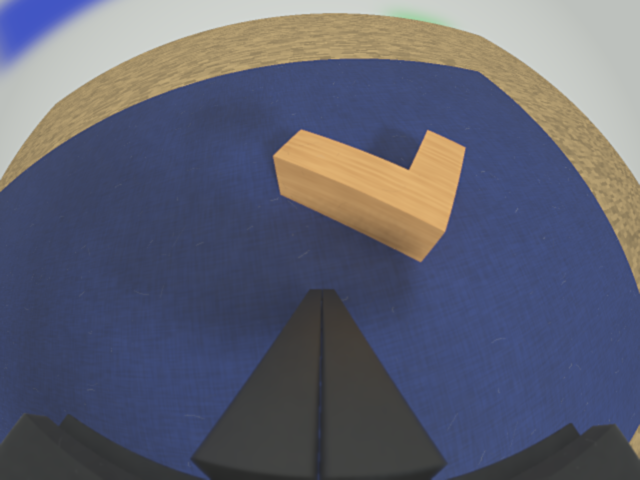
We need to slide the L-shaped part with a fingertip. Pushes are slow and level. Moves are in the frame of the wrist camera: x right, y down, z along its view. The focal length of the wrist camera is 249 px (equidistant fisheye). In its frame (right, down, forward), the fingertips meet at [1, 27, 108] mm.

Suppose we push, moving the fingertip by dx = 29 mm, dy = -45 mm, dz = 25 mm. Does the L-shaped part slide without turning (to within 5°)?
Yes

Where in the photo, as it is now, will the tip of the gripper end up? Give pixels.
[375, 207]

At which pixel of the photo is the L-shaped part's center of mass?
[386, 186]
